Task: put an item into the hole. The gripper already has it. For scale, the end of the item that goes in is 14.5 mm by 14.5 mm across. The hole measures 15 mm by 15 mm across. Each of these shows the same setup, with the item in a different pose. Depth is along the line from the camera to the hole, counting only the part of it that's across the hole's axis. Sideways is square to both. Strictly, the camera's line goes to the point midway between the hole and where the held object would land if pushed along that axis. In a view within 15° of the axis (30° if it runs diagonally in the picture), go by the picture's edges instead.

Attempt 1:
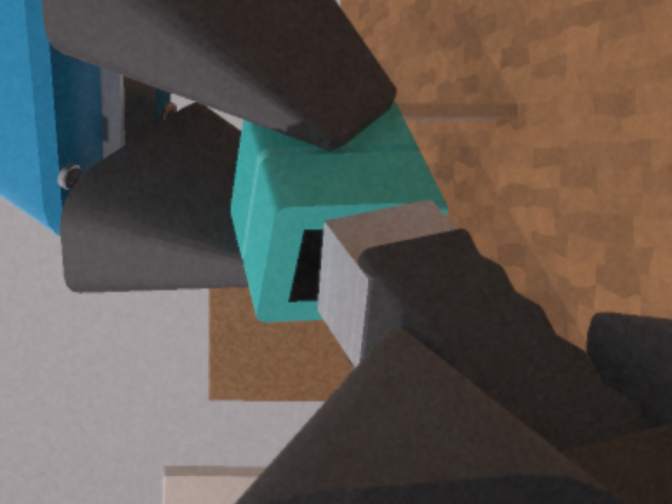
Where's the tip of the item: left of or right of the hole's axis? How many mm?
3.4 mm right
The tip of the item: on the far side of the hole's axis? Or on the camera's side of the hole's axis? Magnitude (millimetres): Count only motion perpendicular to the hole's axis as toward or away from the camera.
8.1 mm to the camera's side
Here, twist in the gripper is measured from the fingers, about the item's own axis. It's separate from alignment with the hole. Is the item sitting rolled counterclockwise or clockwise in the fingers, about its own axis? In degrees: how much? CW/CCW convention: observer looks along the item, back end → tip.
0°
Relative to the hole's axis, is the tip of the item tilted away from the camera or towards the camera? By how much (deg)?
5° away
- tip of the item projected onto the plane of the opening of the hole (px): (358, 220)

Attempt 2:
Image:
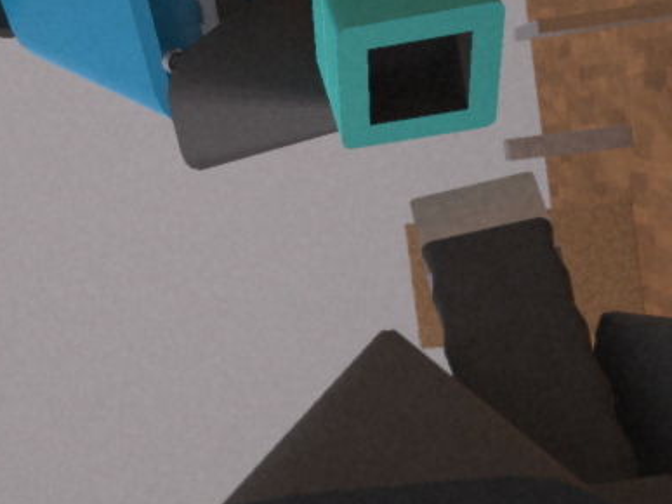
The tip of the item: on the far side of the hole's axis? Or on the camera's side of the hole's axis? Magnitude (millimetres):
0.1 mm to the far side
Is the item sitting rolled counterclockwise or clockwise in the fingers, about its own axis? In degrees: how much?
22° counterclockwise
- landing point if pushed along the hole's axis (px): (419, 80)

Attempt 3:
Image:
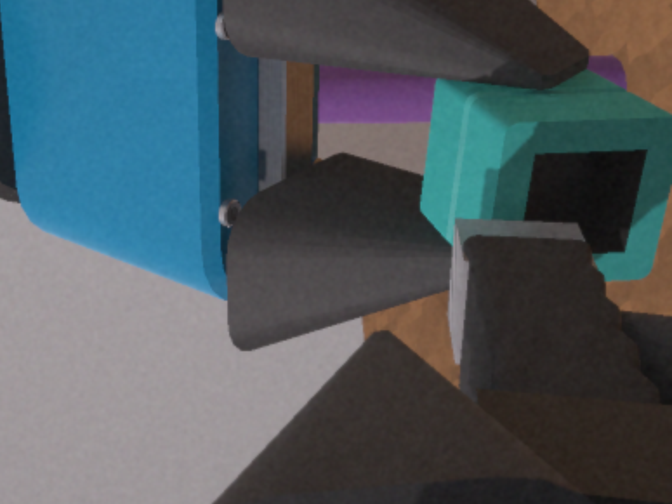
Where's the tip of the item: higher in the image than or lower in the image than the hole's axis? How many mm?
12.2 mm lower
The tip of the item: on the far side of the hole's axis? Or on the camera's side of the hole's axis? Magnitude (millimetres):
2.1 mm to the camera's side
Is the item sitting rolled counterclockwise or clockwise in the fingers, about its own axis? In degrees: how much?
0°
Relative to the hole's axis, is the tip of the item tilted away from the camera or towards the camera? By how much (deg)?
13° away
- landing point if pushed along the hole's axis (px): (501, 259)

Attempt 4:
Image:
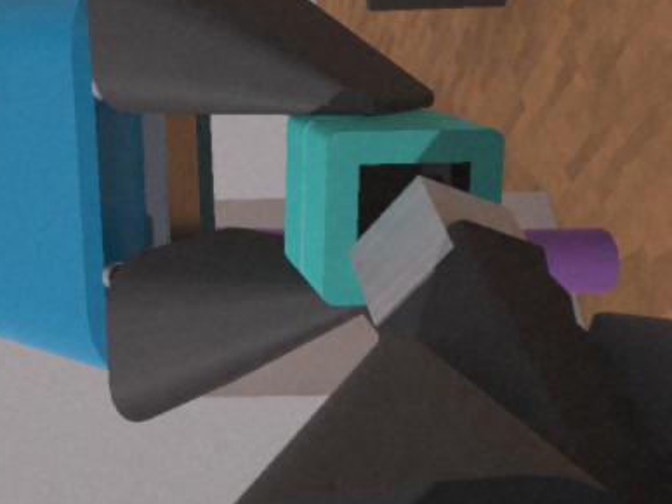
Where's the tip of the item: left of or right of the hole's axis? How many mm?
0.1 mm left
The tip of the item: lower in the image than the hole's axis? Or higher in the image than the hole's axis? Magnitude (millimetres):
0.0 mm
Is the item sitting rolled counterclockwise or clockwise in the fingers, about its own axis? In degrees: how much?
29° clockwise
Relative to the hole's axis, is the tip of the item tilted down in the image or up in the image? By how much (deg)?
31° up
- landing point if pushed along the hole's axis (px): (412, 218)

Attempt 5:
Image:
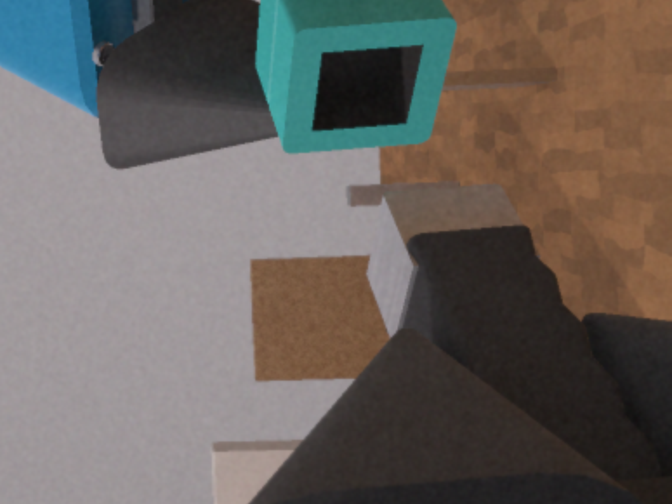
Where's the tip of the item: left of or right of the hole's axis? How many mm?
0.0 mm
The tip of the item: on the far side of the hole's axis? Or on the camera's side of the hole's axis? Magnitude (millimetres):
0.0 mm
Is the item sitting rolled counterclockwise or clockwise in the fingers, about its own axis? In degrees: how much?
0°
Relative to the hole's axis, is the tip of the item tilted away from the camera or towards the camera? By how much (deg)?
0°
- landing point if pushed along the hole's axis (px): (365, 89)

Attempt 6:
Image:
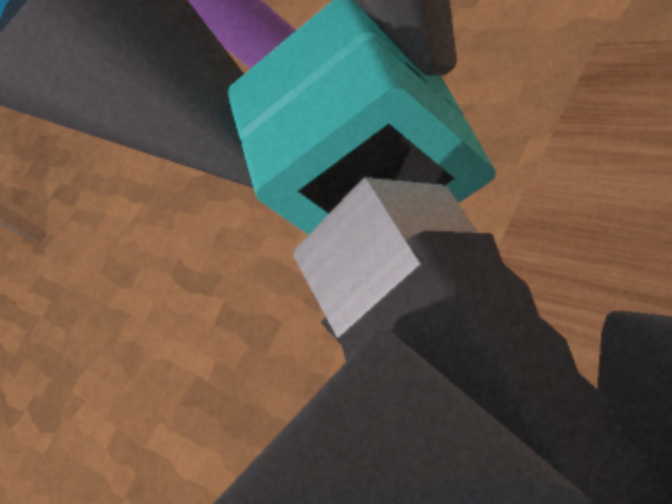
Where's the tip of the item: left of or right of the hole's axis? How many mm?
2.5 mm left
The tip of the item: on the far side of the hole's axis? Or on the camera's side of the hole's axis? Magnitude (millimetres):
4.3 mm to the camera's side
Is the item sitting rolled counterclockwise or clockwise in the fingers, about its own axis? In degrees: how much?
31° clockwise
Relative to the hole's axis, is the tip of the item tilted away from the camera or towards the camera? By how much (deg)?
16° towards
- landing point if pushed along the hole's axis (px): (348, 170)

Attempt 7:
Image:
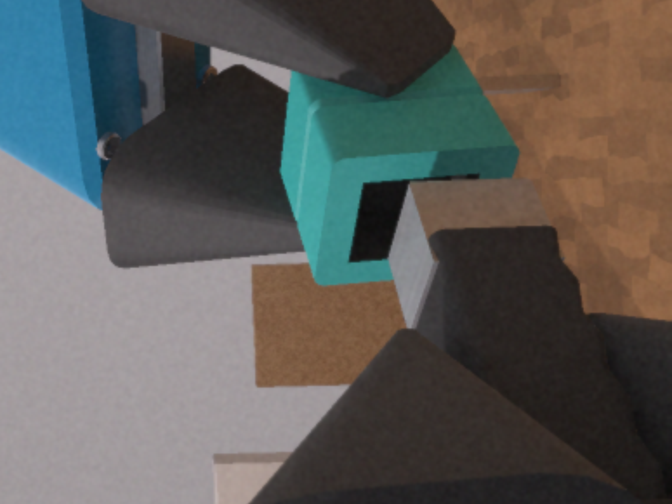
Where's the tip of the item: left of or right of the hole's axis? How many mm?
5.0 mm right
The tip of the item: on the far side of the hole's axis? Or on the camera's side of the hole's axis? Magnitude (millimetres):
1.5 mm to the camera's side
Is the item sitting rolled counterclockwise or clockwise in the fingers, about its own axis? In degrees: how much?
0°
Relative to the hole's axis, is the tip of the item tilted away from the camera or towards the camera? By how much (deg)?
3° towards
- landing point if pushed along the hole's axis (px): (445, 197)

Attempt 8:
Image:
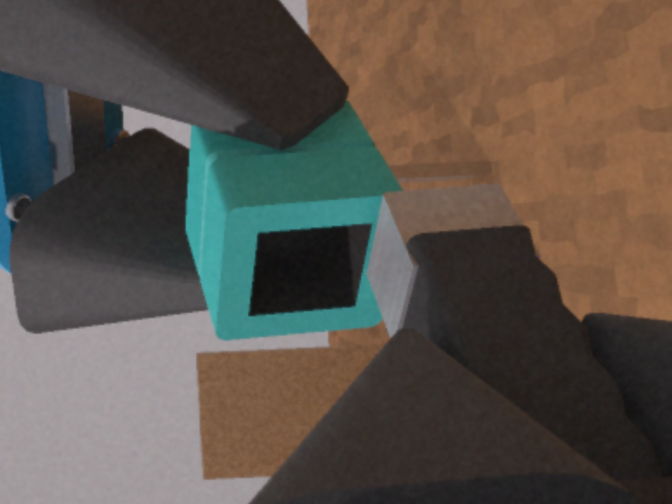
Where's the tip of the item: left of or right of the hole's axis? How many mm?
16.2 mm right
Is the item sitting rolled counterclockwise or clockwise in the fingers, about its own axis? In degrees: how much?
0°
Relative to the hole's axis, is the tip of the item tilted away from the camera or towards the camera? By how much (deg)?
3° towards
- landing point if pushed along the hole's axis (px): (425, 221)
